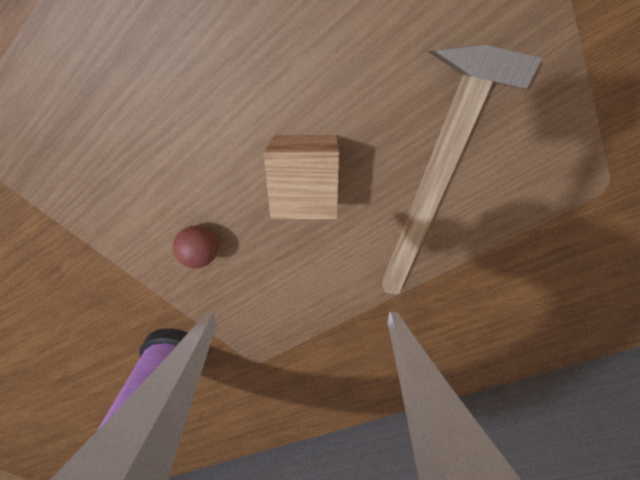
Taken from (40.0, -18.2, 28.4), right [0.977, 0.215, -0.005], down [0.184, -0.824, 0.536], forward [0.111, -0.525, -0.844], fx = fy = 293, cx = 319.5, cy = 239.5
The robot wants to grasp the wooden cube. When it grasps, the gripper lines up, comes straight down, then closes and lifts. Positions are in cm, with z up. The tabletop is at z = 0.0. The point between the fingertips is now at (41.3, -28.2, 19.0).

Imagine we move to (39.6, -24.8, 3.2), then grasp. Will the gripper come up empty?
No
